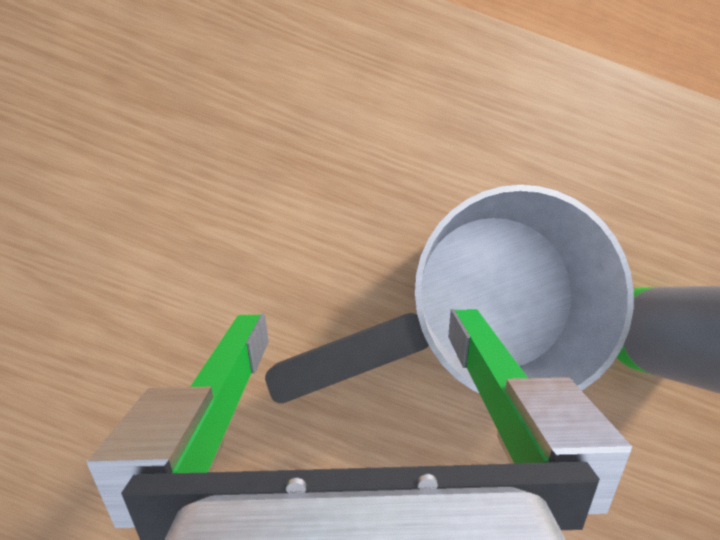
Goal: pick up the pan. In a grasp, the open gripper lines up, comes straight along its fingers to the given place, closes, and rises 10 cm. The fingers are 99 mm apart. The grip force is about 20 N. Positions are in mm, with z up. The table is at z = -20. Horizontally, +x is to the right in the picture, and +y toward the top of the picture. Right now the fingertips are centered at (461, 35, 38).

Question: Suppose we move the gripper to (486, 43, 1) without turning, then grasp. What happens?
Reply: It swings in the fingers, since they grip too far from its center of mass.
